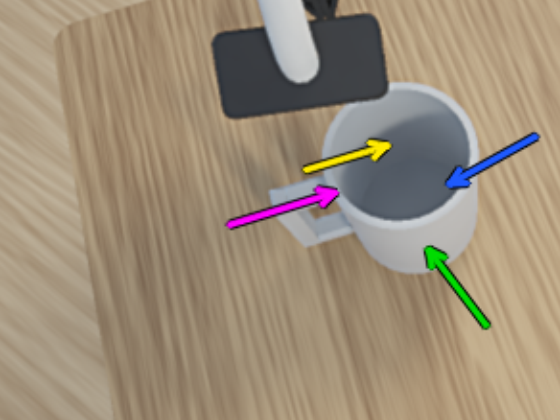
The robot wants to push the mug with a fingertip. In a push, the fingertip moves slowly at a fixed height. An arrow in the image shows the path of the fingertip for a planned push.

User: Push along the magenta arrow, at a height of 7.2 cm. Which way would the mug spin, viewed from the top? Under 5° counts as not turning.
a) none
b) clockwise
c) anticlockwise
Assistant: a

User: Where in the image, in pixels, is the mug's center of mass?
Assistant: (398, 193)

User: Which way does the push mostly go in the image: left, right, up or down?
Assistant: right

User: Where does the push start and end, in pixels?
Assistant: From (230, 224) to (334, 192)
